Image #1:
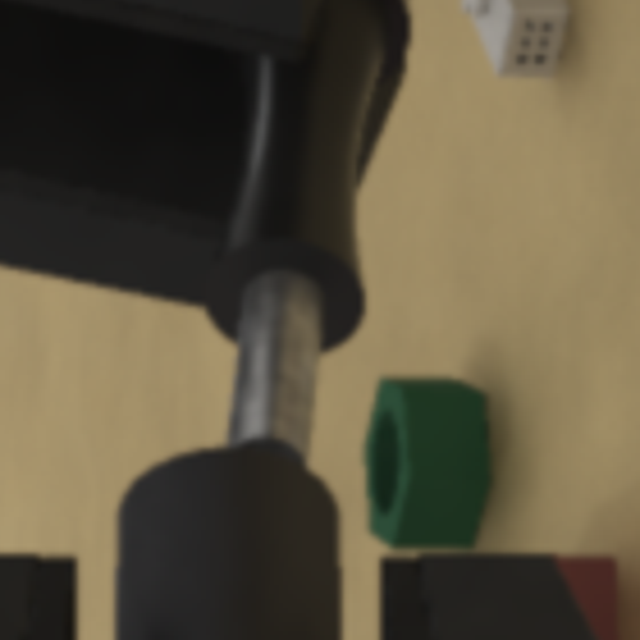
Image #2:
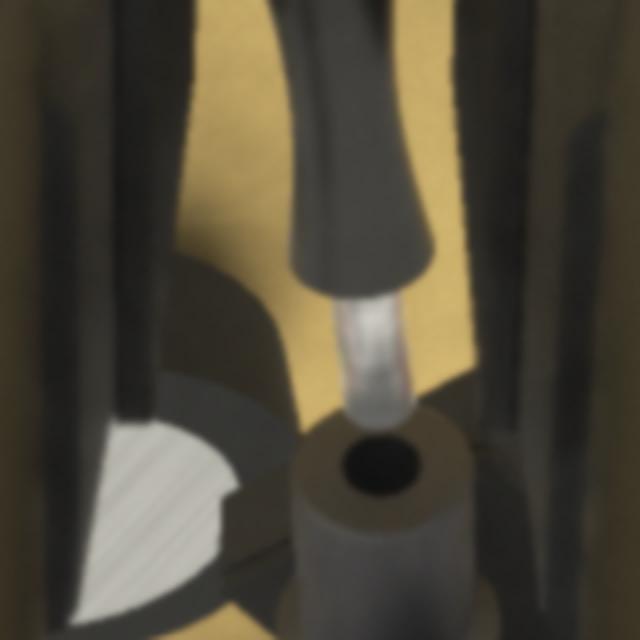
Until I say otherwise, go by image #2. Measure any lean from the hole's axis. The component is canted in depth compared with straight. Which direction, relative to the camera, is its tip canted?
Toward the camera

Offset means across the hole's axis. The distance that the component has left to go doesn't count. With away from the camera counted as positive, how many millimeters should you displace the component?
-2 mm

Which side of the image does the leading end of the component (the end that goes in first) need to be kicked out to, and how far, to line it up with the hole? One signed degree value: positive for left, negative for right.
3°
